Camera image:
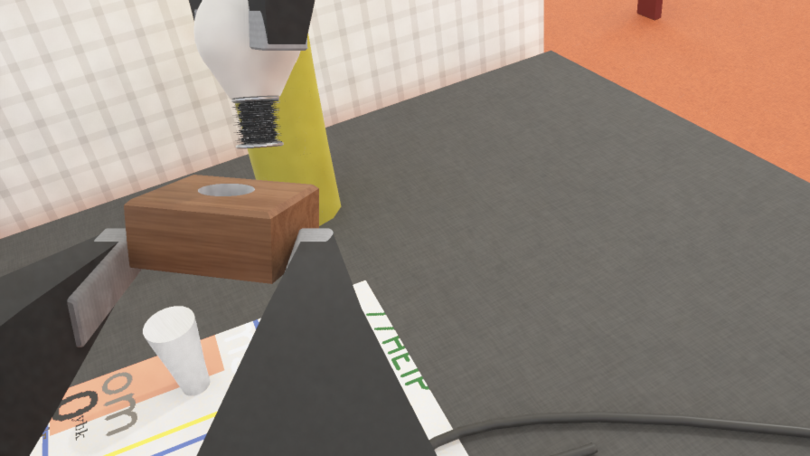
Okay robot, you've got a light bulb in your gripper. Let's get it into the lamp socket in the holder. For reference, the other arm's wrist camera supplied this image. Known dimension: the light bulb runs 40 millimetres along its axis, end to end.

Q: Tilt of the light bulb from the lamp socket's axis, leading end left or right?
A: Right
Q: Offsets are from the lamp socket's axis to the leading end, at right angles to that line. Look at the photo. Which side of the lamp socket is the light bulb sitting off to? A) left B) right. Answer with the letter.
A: B
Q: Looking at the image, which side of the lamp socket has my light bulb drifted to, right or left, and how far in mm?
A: Right, 8 mm
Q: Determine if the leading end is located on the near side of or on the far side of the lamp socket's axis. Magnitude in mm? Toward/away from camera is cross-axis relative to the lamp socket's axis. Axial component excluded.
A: 4 mm to the far side
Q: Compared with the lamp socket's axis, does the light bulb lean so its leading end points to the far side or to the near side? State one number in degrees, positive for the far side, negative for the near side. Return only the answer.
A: -9
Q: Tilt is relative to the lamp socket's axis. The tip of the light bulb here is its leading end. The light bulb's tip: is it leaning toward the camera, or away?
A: toward
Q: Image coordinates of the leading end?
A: (260, 147)
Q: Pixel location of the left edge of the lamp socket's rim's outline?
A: (197, 190)
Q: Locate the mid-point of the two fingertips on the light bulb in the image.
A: (247, 46)
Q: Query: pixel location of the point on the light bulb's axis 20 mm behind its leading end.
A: (252, 63)
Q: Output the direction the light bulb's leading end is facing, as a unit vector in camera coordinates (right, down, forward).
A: [0.07, 0.99, 0.15]
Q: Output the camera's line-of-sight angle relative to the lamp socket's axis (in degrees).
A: 77
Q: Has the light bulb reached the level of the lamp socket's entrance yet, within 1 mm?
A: No
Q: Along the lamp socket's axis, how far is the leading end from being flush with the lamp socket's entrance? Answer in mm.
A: 10 mm
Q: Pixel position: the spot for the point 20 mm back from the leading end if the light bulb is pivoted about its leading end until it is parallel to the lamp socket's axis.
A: (257, 63)
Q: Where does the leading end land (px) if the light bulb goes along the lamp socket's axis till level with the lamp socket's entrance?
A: (261, 185)
